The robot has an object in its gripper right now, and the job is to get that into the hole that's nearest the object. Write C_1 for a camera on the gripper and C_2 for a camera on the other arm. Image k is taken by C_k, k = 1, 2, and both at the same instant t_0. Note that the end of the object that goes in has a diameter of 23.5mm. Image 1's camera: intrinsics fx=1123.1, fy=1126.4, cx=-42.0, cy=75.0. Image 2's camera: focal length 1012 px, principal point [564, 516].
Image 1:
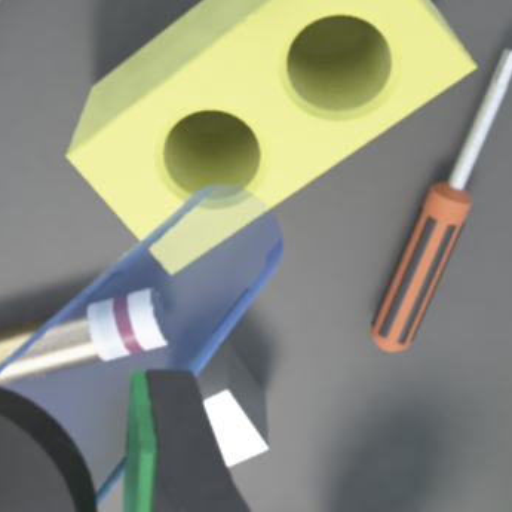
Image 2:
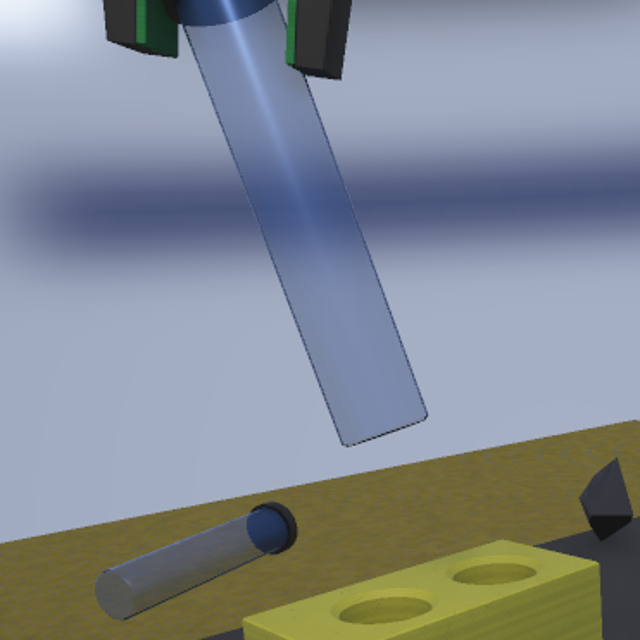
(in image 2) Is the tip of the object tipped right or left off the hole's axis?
Right

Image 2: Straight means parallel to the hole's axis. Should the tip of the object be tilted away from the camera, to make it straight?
Yes

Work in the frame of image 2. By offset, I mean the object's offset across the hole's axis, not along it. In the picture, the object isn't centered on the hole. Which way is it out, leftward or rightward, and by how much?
Rightward, 4.7 mm
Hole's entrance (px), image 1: [211, 157]
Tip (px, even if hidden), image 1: [229, 236]
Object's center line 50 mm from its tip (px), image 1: [151, 319]
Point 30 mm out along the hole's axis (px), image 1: [208, 204]
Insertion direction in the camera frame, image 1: [0.23, -0.30, 0.93]
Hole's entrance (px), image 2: [385, 605]
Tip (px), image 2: [386, 433]
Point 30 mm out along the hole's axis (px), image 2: [374, 496]
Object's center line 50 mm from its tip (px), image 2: [316, 244]
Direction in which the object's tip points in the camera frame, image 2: [0.32, 0.93, 0.16]
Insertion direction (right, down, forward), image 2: [0.05, 0.97, 0.25]
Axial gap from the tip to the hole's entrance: 46.5 mm
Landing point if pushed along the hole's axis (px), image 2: [402, 603]
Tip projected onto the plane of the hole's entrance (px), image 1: [230, 157]

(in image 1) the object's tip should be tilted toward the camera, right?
yes

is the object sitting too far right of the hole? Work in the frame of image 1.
yes

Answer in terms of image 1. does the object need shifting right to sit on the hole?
no
